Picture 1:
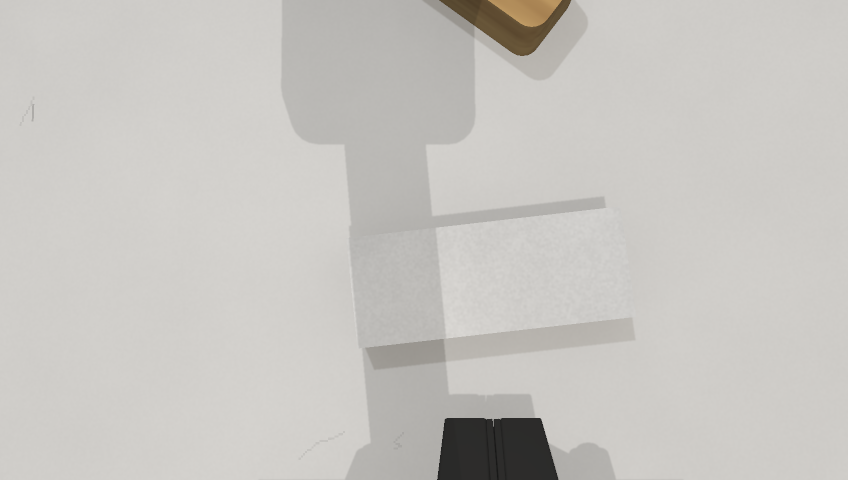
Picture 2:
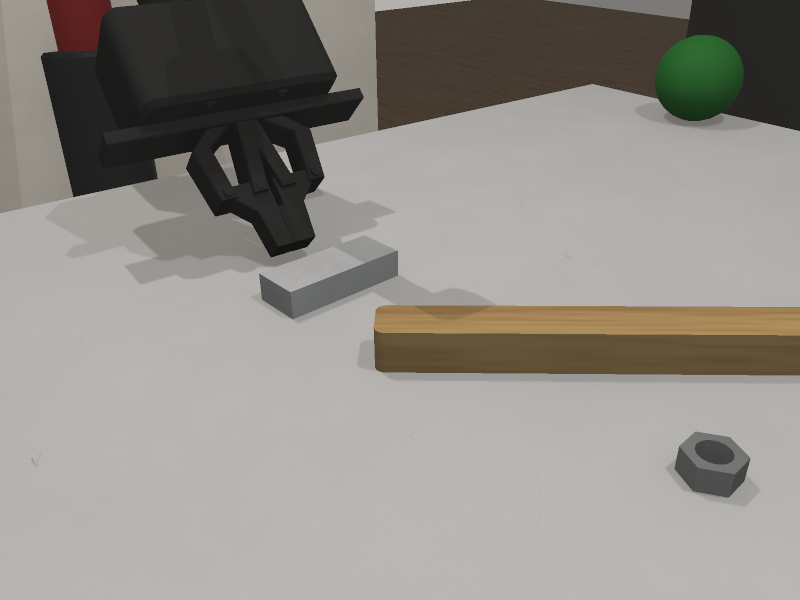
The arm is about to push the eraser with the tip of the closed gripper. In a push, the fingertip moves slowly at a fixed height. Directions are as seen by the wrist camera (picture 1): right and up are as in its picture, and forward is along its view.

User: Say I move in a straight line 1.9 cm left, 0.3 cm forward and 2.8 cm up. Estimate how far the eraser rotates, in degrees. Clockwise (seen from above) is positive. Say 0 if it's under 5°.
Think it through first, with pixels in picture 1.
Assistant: The push goes from (491, 437) to (398, 294).
In picture 1, it goes mostly up.
The center of mass is at (487, 278).
The push's line passes left of the center of mass.
Pushing up, left of the center of mass, turns it clockwise.
Answer: 27

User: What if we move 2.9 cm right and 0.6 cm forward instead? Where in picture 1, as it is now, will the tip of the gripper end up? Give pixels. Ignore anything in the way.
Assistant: (630, 429)
